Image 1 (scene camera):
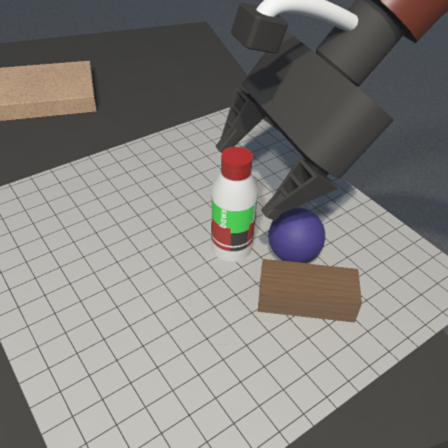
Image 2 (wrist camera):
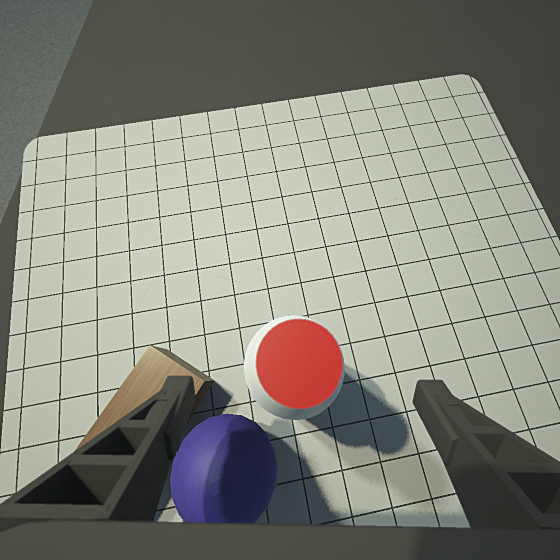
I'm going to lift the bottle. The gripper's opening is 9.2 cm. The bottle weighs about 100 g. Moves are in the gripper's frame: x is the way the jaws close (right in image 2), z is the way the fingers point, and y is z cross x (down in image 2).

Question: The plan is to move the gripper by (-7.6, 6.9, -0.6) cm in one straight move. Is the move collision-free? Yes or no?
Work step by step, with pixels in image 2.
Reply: Path of the gripper's tip: (304, 389) to (143, 506)
Height above the table: 8.2 cm to 4.2 cm
After 8.8 cm, a finger hits the ball at (260, 502).
Answer: No
